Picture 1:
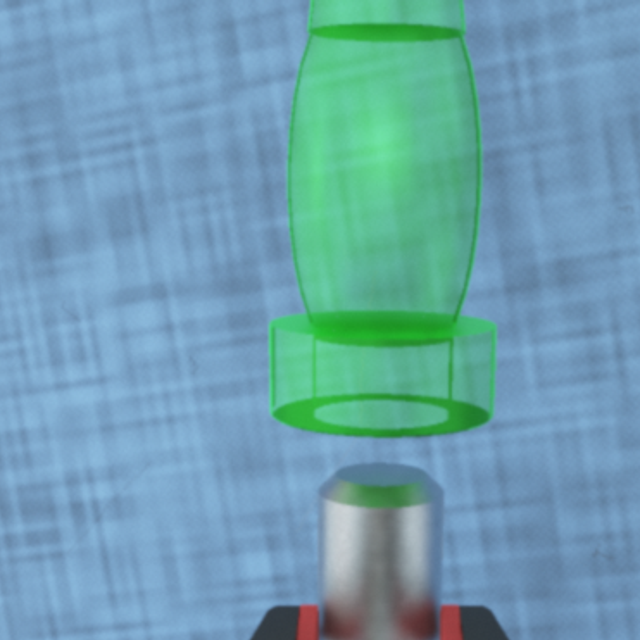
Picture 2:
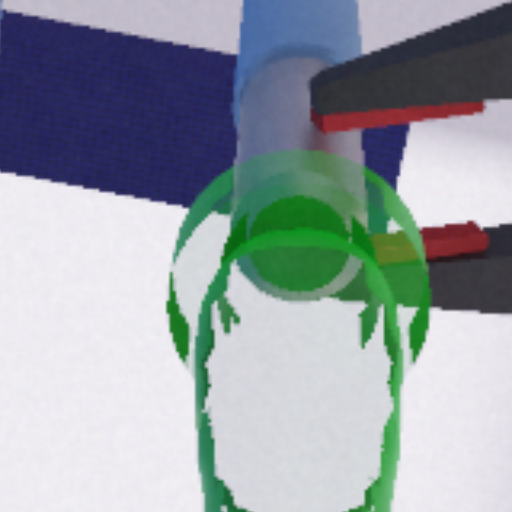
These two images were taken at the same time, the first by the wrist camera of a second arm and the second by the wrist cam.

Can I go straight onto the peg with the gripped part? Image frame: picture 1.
Yes. It's lined up and straight, so slide it straight on.
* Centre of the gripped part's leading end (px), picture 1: (382, 413)
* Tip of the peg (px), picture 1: (381, 473)
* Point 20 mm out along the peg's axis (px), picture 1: (383, 302)
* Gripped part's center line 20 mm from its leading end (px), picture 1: (384, 238)
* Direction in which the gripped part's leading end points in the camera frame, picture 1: [-0.01, 0.98, 0.20]
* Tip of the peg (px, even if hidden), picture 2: (299, 244)
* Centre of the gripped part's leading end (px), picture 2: (299, 269)
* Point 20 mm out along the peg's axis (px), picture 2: (298, 317)
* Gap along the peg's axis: 7 mm
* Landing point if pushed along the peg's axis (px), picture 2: (299, 244)
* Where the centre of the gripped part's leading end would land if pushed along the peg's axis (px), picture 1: (381, 473)
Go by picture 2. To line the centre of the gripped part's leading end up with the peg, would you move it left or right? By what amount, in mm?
0 mm
